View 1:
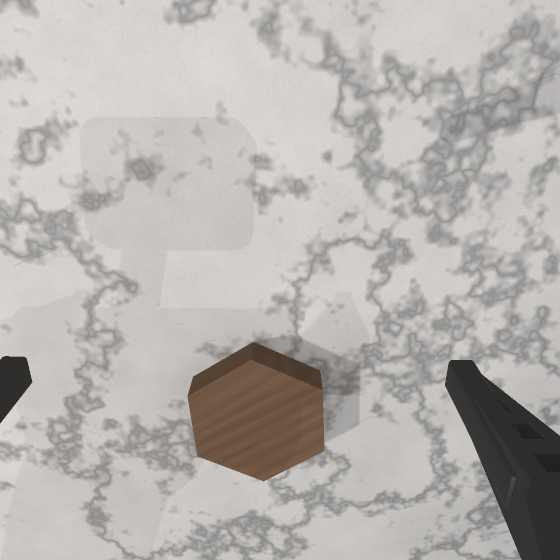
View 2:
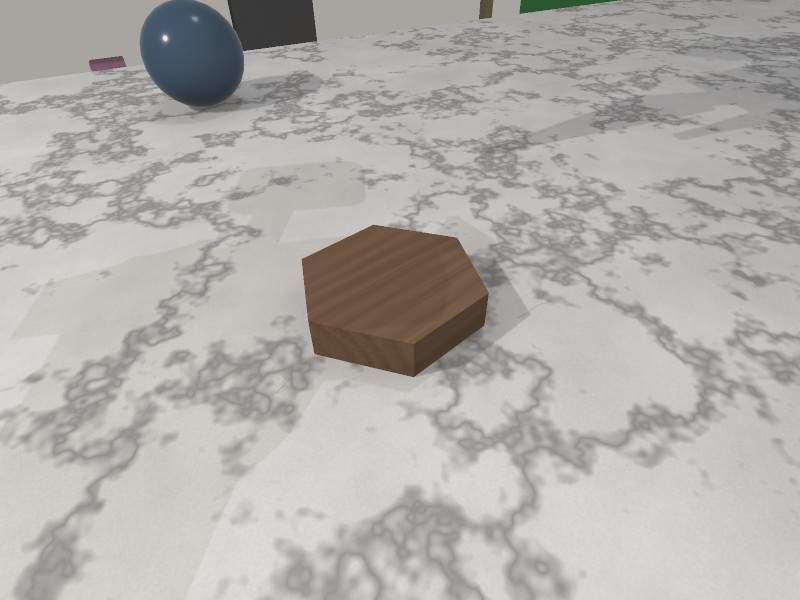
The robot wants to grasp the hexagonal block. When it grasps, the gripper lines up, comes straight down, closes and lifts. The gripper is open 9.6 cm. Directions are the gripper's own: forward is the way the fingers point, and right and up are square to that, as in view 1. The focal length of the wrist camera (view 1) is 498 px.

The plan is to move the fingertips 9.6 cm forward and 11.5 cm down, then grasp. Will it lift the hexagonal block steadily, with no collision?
No
